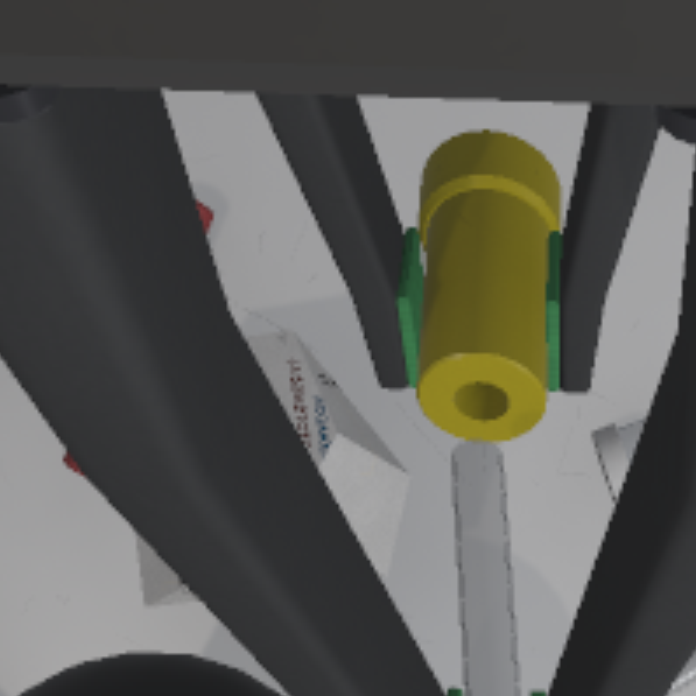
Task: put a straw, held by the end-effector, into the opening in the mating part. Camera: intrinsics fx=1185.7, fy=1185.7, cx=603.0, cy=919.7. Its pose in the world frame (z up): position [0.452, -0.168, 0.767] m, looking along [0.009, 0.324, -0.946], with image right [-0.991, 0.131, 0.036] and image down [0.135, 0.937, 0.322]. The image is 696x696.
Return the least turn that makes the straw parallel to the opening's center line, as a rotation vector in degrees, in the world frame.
[0, 3, -5]
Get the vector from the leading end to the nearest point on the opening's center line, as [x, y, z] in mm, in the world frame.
[0.1, 1.4, -2.0]
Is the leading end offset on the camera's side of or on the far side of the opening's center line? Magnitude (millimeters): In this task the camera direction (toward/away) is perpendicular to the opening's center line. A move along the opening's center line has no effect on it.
Camera's side, 2.4 mm
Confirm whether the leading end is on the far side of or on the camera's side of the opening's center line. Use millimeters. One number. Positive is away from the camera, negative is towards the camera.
-2.4
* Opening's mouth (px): (481, 401)
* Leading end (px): (477, 456)
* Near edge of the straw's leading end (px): (477, 439)
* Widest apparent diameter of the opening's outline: 56 px
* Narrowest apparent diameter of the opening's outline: 38 px
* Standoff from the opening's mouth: 11.9 mm
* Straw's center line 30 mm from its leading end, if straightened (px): (468, 633)
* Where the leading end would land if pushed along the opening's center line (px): (480, 390)
